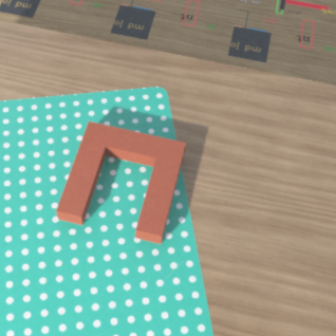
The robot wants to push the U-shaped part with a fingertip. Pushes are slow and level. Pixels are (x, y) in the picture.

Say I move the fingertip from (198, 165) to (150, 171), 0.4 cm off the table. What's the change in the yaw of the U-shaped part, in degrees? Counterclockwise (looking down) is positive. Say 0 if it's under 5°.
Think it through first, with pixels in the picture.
In the picture, it goes mostly left.
The center of mass is at (125, 173).
The push's line passes through the center of mass.
Pushing left, through the center of mass, slides it with almost no turn.
Answer: 0
